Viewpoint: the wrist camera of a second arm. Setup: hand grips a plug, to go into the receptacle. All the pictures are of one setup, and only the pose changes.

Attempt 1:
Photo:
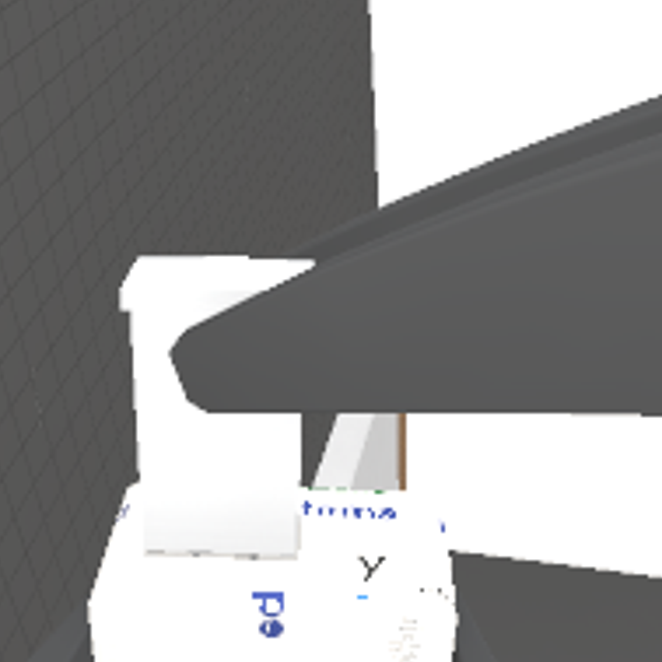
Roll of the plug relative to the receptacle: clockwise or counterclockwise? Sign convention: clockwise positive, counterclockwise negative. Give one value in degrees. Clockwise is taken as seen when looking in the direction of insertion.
0
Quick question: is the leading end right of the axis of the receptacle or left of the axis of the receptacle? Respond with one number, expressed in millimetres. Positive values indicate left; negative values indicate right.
0.1
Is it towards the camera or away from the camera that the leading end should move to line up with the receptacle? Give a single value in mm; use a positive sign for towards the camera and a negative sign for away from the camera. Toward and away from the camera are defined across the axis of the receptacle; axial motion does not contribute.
0.2

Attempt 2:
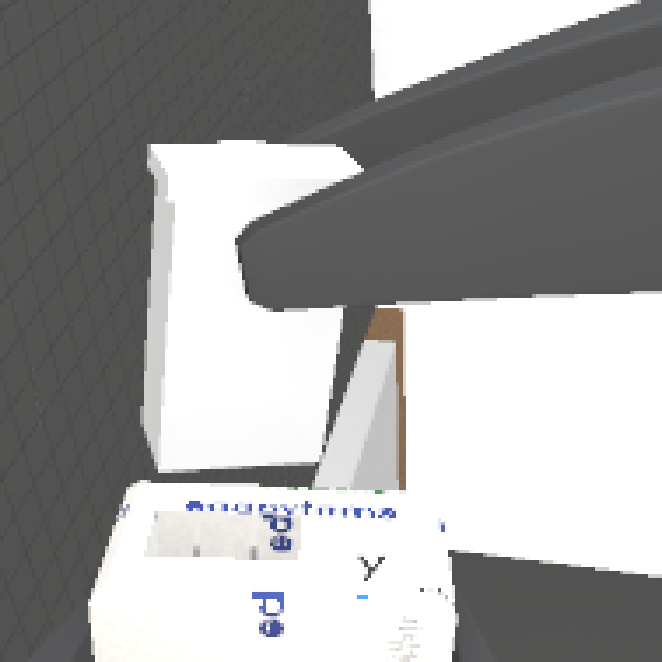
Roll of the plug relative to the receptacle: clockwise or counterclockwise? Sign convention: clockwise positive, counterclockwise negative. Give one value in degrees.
-19
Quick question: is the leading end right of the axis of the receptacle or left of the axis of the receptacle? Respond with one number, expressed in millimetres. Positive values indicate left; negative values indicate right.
-0.6
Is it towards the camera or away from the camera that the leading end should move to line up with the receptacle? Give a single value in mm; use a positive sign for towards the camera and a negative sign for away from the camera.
-4.2

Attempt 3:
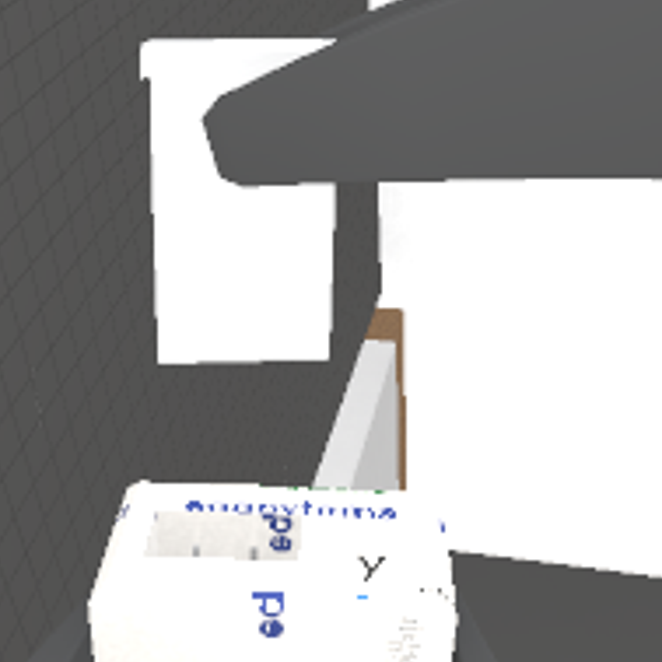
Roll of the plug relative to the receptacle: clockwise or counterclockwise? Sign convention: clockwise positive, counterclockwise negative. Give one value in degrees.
-8
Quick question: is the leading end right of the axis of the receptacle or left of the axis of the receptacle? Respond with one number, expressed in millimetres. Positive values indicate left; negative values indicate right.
-1.8
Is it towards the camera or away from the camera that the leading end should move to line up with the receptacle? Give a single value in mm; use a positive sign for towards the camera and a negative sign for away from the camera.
-1.3

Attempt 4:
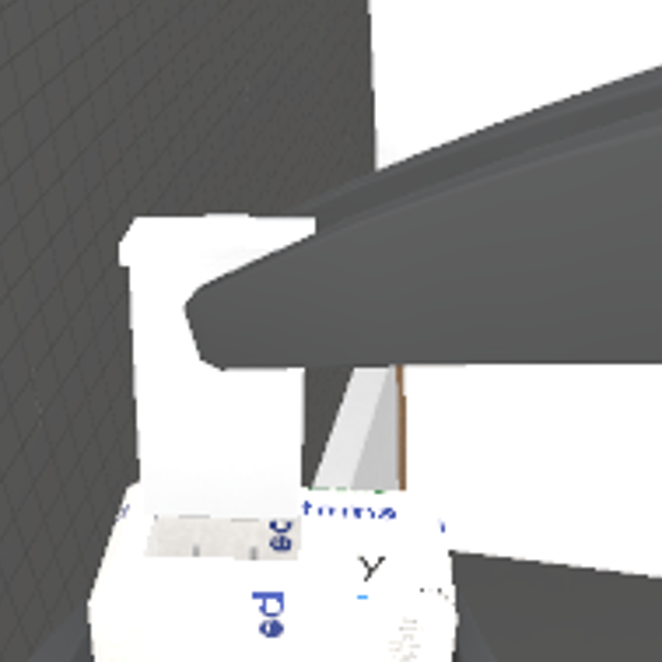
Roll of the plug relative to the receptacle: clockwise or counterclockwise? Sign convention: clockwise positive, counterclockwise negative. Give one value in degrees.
0
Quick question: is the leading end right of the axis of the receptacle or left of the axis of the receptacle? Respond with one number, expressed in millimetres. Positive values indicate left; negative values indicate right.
0.0
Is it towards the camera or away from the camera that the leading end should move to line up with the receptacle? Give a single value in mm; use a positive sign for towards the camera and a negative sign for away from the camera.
0.0

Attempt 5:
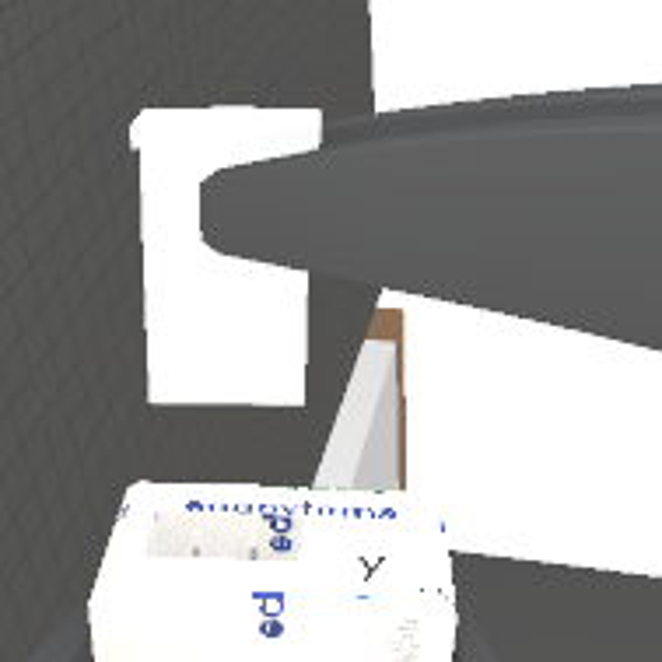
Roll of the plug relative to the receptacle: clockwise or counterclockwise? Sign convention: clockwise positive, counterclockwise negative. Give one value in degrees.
-1
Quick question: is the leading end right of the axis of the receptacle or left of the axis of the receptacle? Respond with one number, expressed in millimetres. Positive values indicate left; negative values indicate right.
-0.7
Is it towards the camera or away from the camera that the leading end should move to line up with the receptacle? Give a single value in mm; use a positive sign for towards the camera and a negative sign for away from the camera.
6.0

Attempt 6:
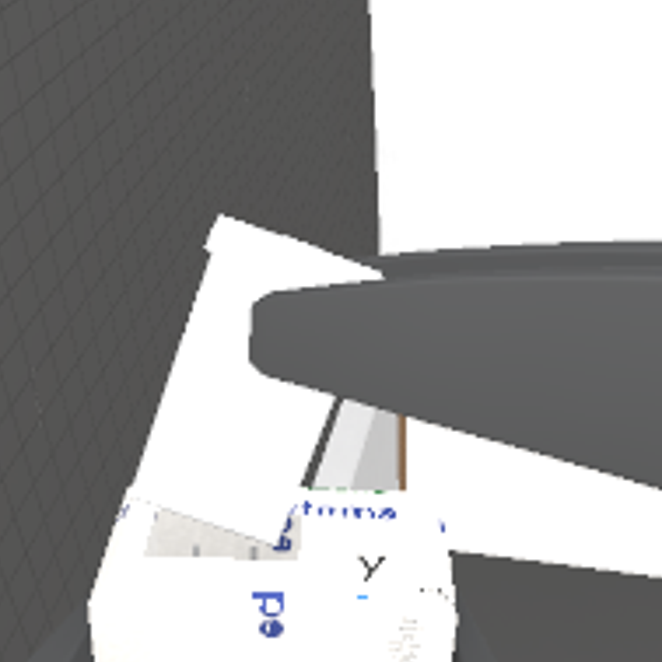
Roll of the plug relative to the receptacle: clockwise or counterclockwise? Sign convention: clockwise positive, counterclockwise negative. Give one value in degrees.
0
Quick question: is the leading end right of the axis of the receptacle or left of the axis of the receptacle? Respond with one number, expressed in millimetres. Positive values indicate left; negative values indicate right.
1.8
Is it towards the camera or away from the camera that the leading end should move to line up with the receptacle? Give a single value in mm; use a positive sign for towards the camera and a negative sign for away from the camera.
0.6

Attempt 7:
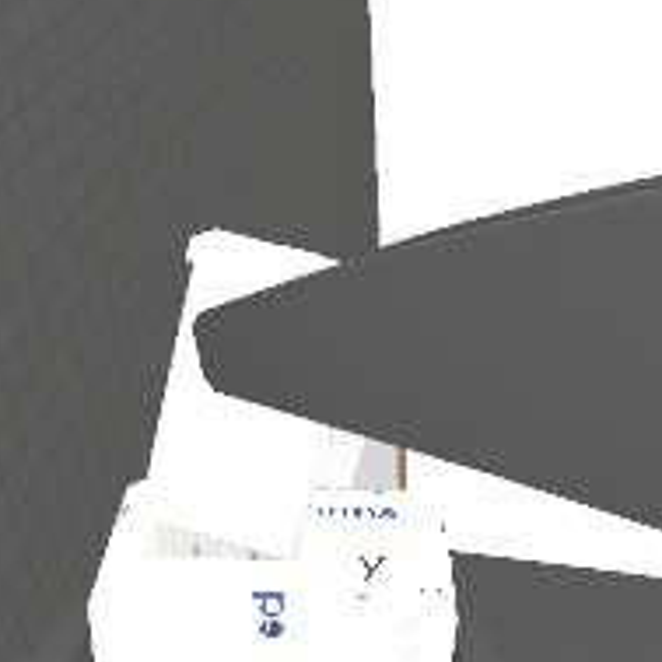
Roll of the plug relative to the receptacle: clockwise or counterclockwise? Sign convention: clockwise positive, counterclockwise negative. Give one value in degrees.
9
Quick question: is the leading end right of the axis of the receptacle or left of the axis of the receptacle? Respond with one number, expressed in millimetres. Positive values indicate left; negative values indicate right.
0.1
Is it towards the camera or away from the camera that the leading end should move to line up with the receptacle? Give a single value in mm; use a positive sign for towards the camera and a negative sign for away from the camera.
-1.8

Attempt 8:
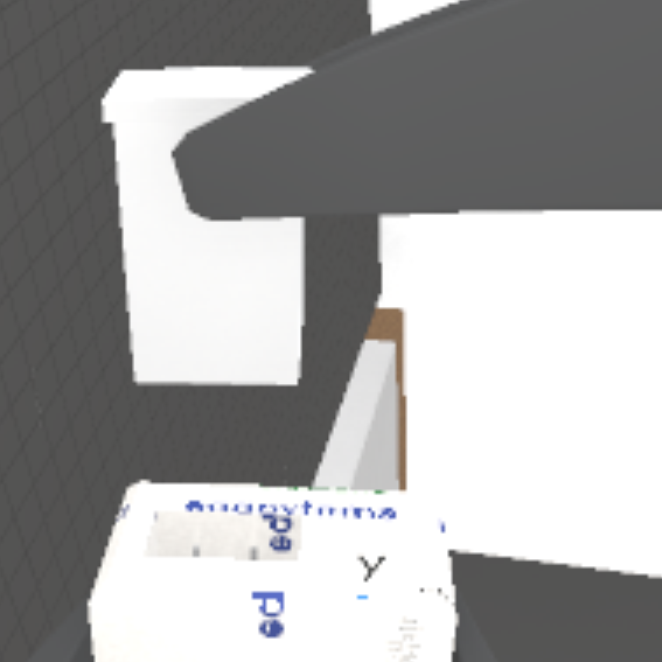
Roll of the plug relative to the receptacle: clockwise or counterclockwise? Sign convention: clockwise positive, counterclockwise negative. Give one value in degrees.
0
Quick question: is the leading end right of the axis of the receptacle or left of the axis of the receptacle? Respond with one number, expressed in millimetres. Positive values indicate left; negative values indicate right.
0.1
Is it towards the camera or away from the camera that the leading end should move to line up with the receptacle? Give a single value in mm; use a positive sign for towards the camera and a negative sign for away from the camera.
1.6
